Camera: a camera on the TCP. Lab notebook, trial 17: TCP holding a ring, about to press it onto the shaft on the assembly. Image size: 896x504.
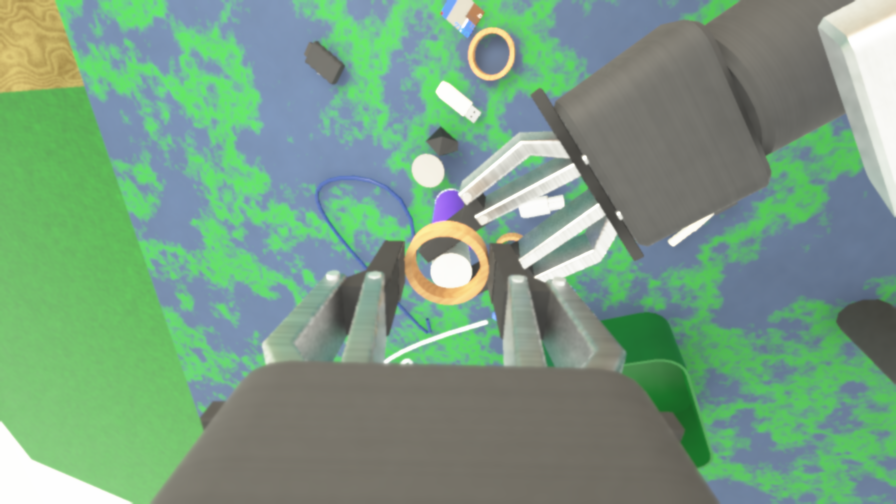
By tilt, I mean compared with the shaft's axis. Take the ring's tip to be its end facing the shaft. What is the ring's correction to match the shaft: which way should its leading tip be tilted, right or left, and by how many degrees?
Left, 6 degrees
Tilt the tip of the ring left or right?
Left
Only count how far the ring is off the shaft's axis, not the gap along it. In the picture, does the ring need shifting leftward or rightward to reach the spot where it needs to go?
It needs shifting rightward.
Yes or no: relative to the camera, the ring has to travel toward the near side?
No
